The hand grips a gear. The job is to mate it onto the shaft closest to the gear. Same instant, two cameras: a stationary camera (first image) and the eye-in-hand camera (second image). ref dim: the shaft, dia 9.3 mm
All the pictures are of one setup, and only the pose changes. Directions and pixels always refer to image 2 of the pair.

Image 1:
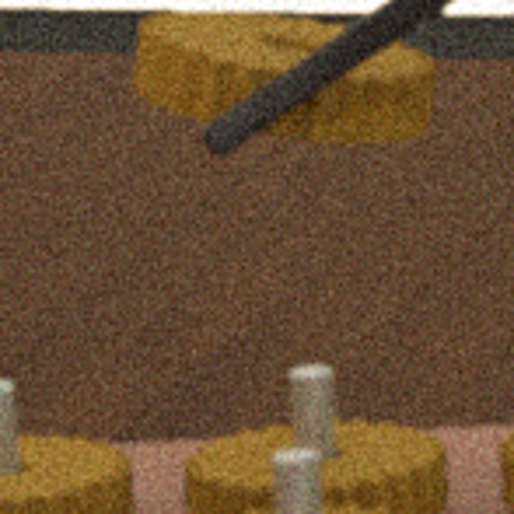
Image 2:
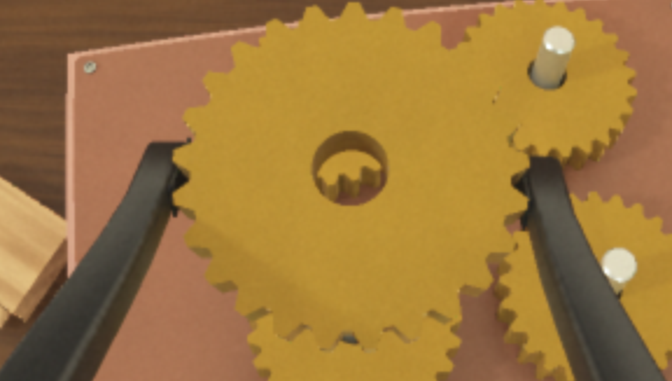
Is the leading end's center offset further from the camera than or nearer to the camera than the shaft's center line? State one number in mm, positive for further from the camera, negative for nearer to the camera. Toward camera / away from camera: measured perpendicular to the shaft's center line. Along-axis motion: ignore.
-1.2
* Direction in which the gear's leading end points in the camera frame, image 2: [-0.01, 0.18, 0.98]
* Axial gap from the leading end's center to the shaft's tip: 69.5 mm

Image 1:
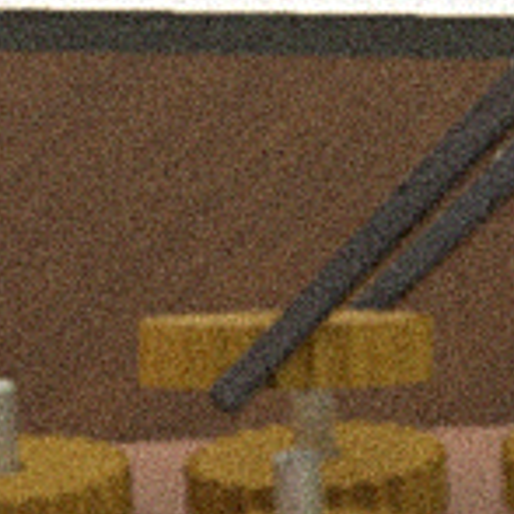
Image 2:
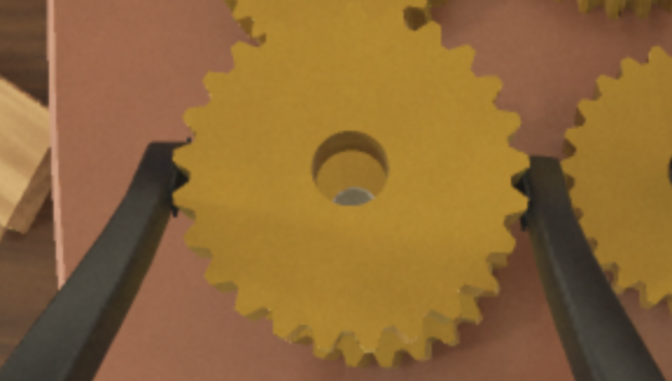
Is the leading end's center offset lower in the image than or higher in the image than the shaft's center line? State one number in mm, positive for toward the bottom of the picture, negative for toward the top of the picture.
-1.5
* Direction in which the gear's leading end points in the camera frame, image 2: [-0.01, 0.18, 0.98]
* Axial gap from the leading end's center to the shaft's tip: 14.3 mm

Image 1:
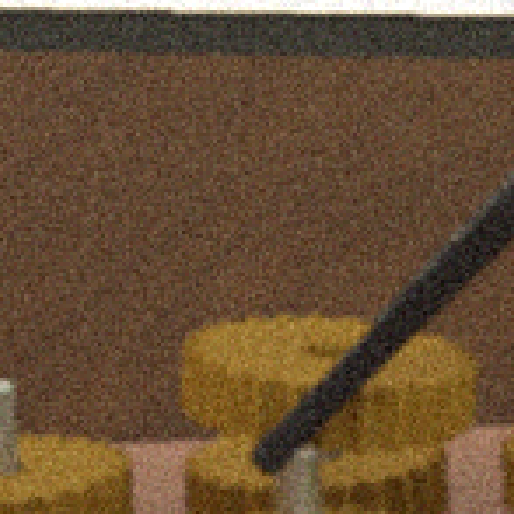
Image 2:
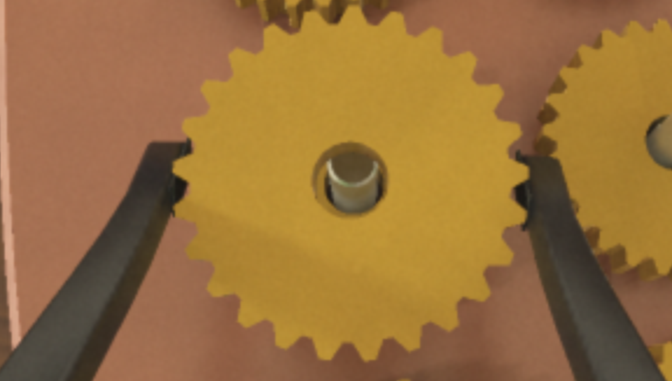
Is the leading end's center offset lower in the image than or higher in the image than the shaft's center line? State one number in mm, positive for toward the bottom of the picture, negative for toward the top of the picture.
6.8
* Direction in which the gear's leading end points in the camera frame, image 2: [-0.01, 0.05, 1.00]
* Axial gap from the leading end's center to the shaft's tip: 8.5 mm
